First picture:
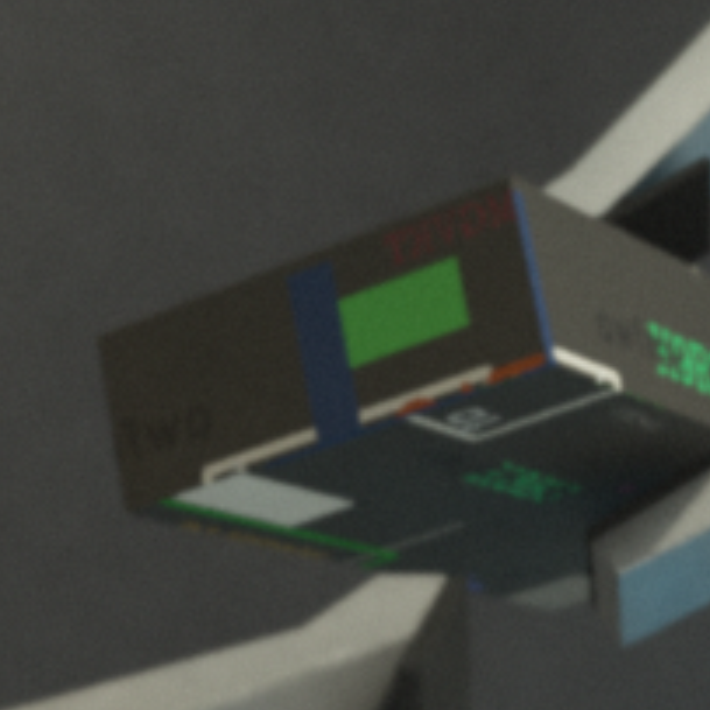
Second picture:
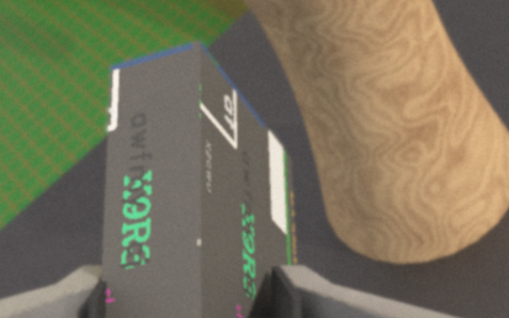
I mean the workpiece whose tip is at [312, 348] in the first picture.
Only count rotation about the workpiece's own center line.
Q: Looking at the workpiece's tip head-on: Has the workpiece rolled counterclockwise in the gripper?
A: No
